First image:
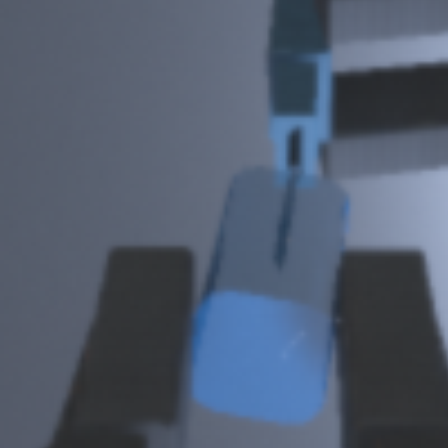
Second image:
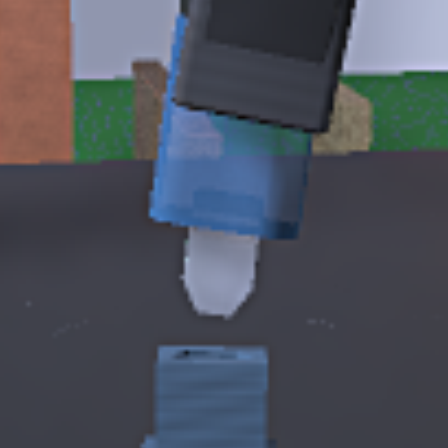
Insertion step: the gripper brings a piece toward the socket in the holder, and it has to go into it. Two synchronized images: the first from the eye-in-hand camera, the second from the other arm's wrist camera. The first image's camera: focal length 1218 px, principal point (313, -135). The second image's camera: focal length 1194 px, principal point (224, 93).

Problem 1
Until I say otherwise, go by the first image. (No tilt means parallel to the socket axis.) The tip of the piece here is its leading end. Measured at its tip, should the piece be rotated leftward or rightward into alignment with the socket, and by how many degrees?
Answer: Leftward, 4.0°
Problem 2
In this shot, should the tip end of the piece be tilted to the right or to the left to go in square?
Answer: It should be tilted to the left.
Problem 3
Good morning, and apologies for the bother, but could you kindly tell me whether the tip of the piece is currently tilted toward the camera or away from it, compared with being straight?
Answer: Away
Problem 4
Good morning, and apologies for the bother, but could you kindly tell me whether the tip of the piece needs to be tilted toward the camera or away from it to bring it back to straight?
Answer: Toward
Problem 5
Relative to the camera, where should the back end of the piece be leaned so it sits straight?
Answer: Away from the camera
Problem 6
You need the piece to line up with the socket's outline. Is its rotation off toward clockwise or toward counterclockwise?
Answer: It's off toward clockwise.
